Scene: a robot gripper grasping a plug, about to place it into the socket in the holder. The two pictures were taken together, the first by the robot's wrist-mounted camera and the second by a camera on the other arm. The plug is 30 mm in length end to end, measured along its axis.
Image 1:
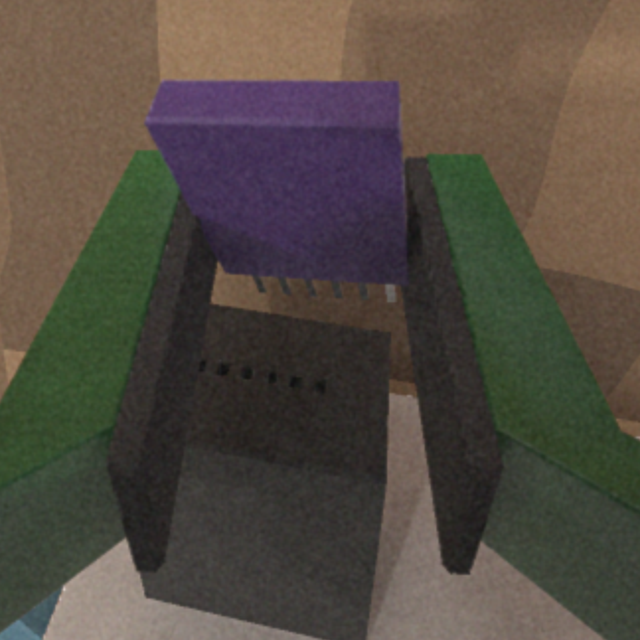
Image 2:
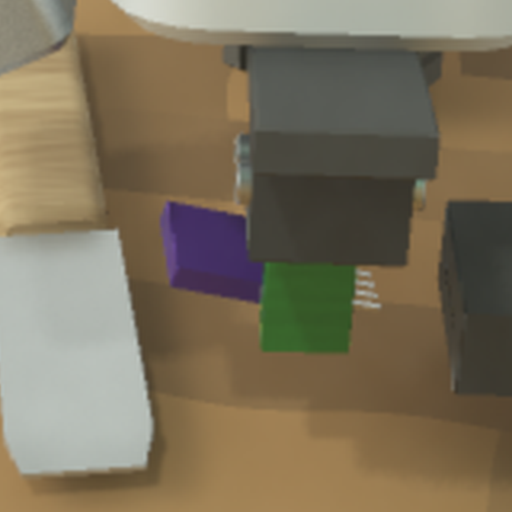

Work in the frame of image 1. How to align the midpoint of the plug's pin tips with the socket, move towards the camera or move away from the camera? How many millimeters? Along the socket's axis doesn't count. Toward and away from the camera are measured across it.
towards, 1.4 mm
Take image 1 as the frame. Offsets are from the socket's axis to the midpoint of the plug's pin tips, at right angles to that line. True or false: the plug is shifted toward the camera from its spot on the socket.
False
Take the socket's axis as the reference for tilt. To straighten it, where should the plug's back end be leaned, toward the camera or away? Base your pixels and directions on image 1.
It should be leaned away from the camera.
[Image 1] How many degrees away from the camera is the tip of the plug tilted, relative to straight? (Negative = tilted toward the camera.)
15°
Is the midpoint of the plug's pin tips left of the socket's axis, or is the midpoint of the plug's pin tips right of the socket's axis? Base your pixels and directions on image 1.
right
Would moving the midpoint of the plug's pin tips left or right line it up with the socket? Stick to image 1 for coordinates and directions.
left
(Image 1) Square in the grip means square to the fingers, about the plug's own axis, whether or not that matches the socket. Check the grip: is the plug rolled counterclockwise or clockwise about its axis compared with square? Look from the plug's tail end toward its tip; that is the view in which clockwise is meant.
clockwise
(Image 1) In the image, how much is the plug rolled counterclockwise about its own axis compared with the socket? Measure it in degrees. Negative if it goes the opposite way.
1
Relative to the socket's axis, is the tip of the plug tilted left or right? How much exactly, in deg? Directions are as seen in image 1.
right, 9°
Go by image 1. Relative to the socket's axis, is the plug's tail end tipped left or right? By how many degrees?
left, 9°
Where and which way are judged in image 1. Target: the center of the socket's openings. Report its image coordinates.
(259,375)
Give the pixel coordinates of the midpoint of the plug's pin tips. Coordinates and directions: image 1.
(326,293)
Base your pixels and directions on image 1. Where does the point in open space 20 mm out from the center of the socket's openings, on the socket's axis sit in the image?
(254,235)
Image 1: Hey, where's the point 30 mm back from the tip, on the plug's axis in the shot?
(272,103)
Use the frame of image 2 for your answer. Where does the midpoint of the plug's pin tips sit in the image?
(371,282)
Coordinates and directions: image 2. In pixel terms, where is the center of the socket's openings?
(449,295)
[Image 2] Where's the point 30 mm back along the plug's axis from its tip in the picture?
(171,243)
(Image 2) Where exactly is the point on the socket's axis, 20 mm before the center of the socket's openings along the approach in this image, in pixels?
(305,292)
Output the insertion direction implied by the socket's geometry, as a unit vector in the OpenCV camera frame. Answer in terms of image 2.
[1.00, 0.02, -0.04]
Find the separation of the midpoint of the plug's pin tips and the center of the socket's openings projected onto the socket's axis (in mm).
10.2 mm
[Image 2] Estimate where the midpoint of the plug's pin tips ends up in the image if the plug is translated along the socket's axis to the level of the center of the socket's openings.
(443,283)
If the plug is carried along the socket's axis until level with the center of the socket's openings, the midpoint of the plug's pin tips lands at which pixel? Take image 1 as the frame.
(324,358)
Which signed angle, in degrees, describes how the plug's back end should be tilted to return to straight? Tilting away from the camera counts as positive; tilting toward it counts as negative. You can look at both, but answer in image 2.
+15°
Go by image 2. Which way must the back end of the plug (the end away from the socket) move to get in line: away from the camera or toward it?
Away from the camera
